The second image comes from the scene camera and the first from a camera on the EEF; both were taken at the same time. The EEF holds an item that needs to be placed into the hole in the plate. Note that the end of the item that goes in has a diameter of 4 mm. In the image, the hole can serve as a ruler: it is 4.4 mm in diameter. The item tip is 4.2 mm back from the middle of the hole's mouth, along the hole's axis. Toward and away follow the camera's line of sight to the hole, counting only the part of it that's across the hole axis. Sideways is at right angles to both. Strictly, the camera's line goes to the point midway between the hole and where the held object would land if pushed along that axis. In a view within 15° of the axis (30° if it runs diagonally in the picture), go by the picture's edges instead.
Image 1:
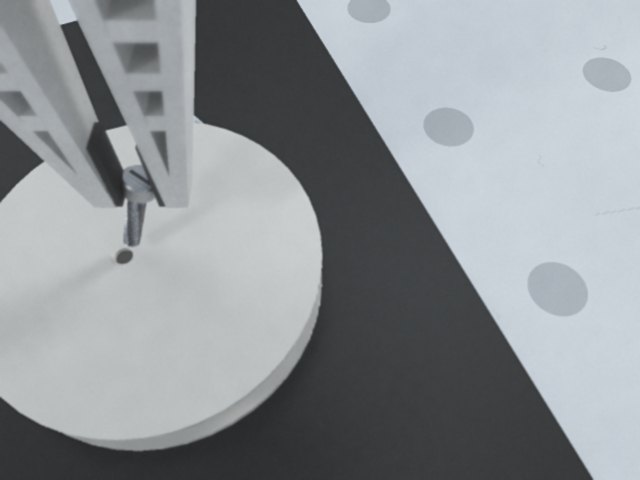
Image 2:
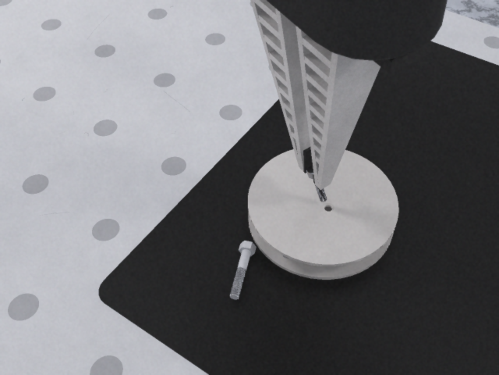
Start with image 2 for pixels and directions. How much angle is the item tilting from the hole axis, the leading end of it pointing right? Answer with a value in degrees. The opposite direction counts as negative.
+20

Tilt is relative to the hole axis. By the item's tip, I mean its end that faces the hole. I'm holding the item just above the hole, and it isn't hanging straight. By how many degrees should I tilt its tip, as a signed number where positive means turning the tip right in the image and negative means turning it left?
-20°

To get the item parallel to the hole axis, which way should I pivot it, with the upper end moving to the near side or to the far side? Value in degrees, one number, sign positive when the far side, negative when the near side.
-9

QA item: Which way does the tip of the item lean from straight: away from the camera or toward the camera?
The tip leans 9° toward the camera.

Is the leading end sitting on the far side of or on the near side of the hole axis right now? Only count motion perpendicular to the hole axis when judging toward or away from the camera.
Far side
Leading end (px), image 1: (131, 240)
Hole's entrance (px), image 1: (122, 254)
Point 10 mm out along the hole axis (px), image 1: (108, 233)
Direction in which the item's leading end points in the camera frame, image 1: [-0.34, 0.58, 0.74]
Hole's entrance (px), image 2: (328, 207)
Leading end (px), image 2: (323, 199)
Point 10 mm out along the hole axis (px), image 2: (330, 195)
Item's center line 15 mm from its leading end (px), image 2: (316, 179)
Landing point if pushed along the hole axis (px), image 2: (323, 204)
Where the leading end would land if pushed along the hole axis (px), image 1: (137, 249)

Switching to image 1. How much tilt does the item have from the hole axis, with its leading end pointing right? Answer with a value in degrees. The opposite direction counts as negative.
-21
